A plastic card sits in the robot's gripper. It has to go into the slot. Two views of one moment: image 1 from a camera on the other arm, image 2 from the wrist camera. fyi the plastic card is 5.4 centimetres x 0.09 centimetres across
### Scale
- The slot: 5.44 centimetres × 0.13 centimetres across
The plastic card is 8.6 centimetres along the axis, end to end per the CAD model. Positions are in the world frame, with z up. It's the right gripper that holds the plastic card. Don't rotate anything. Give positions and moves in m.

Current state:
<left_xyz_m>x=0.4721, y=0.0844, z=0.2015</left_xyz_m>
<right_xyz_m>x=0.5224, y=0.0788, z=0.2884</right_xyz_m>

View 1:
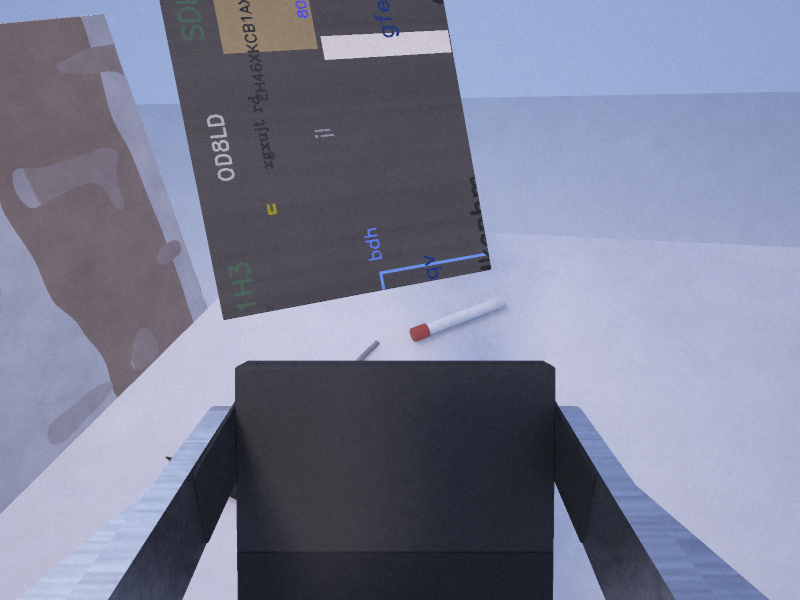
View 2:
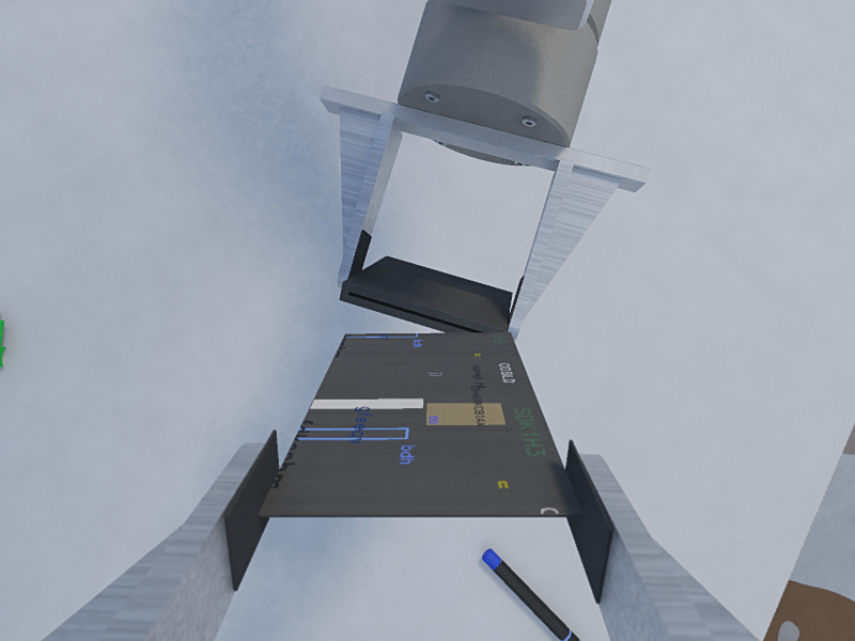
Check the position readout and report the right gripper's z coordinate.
0.2884
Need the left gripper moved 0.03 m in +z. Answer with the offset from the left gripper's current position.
x=0.0000, y=0.0000, z=0.0300
